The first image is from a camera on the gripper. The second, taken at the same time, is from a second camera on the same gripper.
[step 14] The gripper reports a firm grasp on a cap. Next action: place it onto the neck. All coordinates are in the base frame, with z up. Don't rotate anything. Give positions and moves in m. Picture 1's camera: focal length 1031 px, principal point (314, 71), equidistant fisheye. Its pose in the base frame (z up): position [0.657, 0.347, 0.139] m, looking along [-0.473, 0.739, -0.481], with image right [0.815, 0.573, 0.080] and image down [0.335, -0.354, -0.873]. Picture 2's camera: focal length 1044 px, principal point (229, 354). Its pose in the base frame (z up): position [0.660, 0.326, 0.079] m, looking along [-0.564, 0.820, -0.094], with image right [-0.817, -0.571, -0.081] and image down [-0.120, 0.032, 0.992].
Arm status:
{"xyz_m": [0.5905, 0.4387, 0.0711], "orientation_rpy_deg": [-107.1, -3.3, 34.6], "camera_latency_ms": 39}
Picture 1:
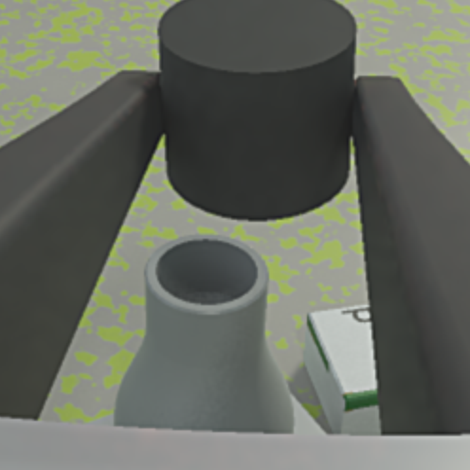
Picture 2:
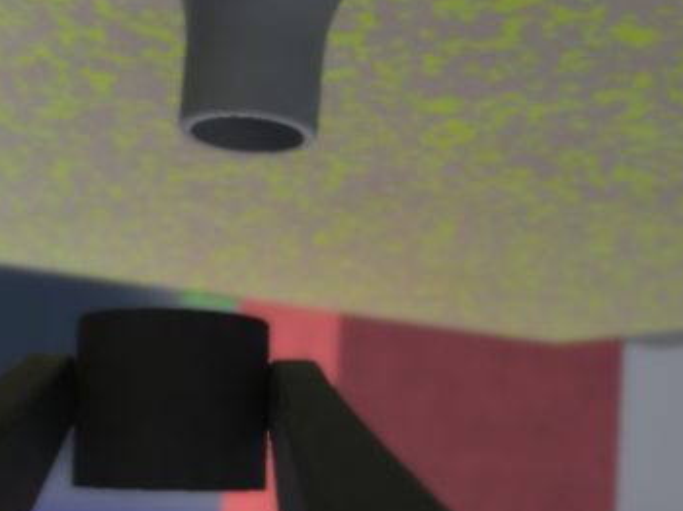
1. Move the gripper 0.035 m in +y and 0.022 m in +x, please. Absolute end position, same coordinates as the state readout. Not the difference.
[0.6125, 0.4737, 0.0711]
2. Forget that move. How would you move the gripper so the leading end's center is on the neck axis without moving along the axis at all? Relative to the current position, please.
[-0.0125, 0.0053, 0.0000]
